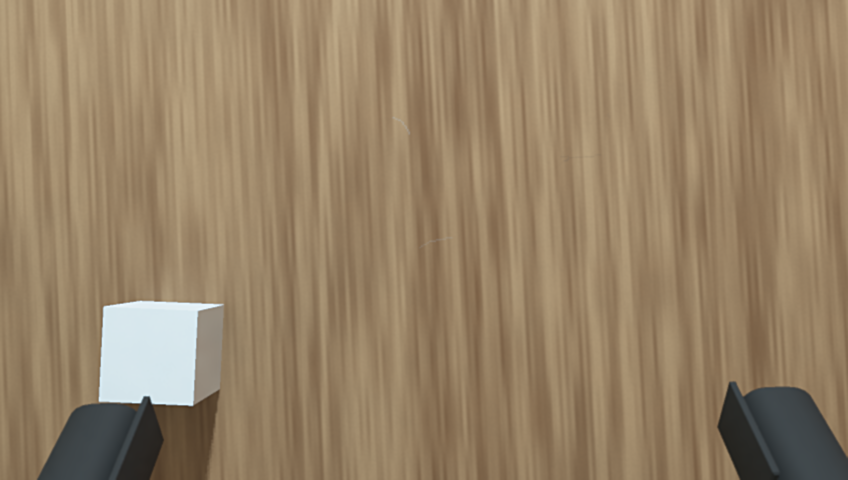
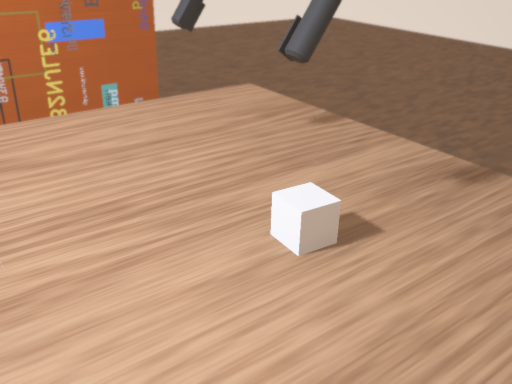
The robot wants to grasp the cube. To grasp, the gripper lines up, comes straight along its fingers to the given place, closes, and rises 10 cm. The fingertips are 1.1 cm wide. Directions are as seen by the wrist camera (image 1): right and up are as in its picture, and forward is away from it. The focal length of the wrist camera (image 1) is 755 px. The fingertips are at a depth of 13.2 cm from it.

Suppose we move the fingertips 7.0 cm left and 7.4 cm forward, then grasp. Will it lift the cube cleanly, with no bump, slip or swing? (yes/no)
yes
